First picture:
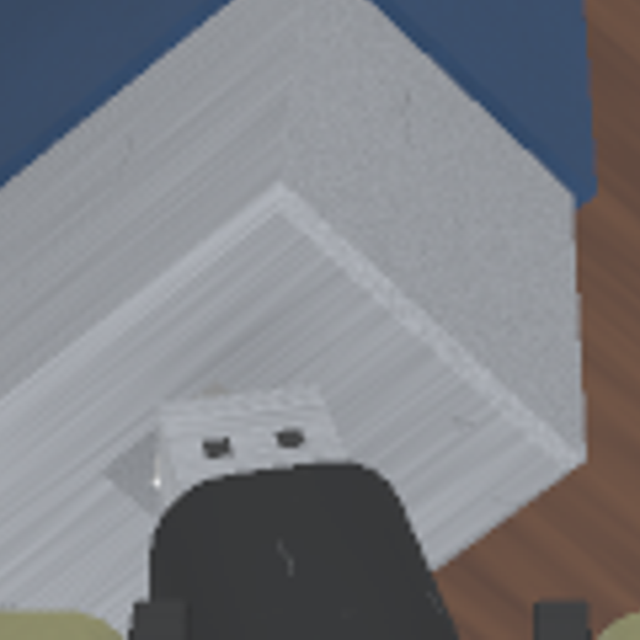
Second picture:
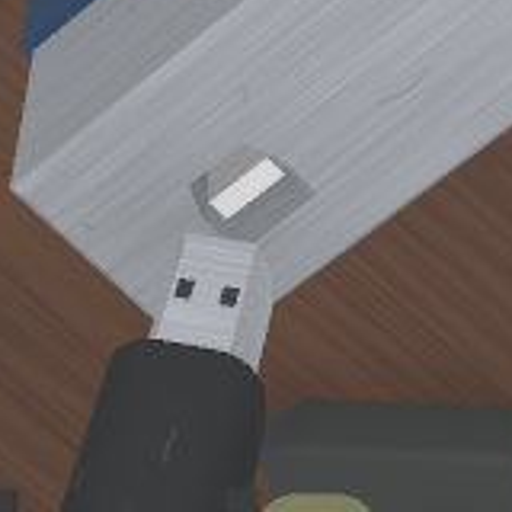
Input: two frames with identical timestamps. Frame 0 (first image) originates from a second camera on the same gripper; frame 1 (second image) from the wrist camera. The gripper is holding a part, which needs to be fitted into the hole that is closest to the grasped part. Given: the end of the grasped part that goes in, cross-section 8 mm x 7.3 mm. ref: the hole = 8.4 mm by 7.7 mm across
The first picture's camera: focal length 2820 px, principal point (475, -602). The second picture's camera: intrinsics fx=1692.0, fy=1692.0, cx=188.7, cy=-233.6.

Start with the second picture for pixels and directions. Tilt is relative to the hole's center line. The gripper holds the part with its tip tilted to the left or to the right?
The tip is tilted to the right.
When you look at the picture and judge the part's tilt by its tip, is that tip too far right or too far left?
The tip is too far right.
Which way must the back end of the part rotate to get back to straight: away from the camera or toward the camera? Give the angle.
Toward the camera, 13°
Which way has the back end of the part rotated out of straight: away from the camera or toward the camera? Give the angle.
Away from the camera, 13°
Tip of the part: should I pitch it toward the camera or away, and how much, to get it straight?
Away, 13°
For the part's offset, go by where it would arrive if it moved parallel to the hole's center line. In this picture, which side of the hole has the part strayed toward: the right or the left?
It has strayed toward the left.
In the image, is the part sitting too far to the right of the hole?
No
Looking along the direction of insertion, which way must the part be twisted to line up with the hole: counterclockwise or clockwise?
counterclockwise
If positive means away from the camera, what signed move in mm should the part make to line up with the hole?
-4.0 mm
